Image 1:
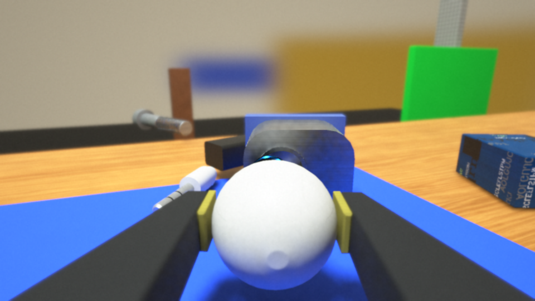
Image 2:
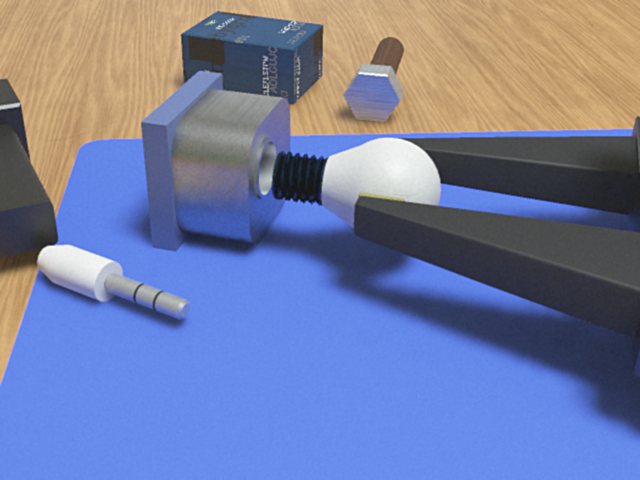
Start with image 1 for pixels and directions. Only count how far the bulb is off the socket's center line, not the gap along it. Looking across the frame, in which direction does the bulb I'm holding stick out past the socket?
To the left.
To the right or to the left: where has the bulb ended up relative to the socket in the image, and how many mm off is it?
To the left, 4.8 mm
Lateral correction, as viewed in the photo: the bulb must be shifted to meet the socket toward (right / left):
Right
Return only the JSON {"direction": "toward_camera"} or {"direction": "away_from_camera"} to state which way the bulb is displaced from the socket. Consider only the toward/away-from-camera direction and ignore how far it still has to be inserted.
{"direction": "toward_camera"}
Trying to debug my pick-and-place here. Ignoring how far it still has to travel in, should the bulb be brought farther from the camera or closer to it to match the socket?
Farther
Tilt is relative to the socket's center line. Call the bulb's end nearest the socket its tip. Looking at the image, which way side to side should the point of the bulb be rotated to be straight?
Right
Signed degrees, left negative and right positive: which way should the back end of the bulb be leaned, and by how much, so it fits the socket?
-3°
